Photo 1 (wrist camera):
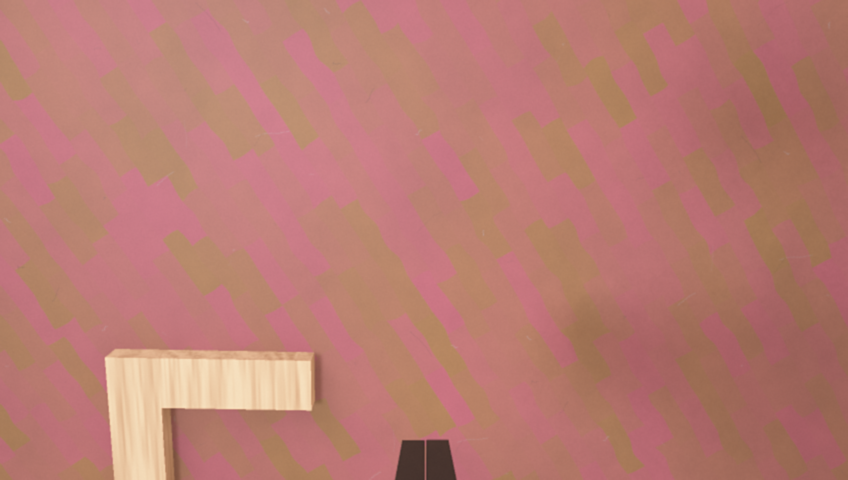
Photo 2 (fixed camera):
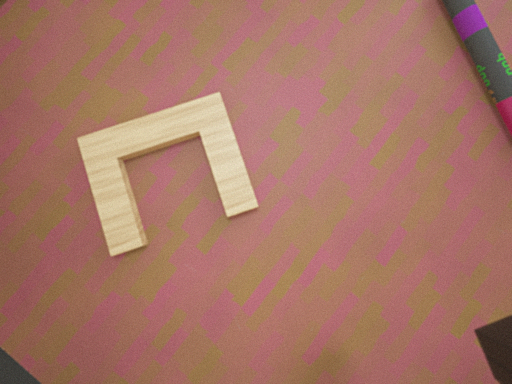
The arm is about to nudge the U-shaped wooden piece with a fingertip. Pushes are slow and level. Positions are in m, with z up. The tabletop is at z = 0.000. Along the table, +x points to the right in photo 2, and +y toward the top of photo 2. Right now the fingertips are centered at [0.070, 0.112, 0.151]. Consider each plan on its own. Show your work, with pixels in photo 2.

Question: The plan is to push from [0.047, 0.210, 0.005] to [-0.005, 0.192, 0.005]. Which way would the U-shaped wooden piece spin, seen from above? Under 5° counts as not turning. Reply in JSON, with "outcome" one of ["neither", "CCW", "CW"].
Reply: Center of mass: [165, 162]
Path: [292, 119] to [219, 142]
Looking along the push, its line passes 0.001 m right of the center of mass.
That leaves almost no lever to turn it.
Answer: {"outcome": "neither"}

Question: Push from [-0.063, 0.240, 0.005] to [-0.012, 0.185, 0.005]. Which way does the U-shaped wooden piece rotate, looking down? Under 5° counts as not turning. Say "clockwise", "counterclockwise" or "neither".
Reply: Center of mass: [165, 162]
Path: [141, 78] to [209, 152]
Looking along the push, its line passes 0.028 m left of the center of mass.
Pushing on the left turns it clockwise.
Answer: clockwise

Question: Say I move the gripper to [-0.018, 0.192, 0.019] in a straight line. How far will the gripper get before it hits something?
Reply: Path of the gripper's tip: [502, 341] to [198, 137]
Height above the table: 0.151 m to 0.019 m
Nothing is in the way.
Answer: All the way

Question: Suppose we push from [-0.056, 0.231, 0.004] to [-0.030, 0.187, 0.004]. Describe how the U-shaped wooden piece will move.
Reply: Center of mass: [165, 162]
Path: [152, 92] to [185, 149]
Looking along the push, its line passes 0.017 m left of the center of mass.
Pushing on the left turns it clockwise.
Answer: It slides, and turns clockwise by about 15° (seen from above).

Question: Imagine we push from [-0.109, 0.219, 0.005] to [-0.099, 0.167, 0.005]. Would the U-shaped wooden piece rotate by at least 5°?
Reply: Center of mass: [165, 162]
Path: [78, 107] to [87, 177]
Looking along the push, its line passes 0.056 m right of the center of mass.
Pushing on the right turns it counterclockwise.
Answer: Yes
